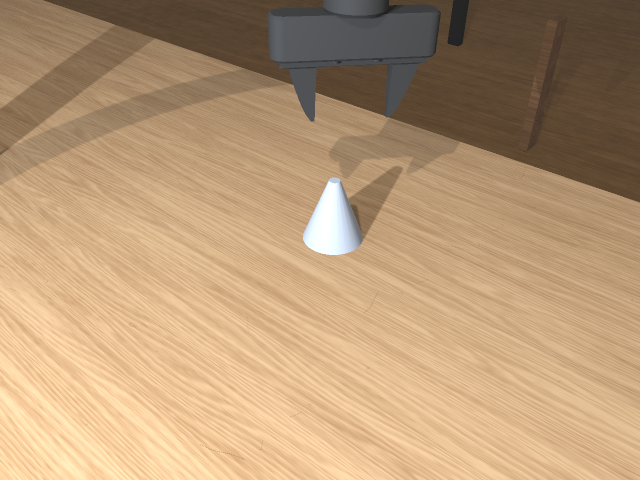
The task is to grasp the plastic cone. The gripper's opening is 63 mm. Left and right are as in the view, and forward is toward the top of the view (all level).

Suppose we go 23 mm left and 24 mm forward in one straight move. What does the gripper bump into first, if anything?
Nothing
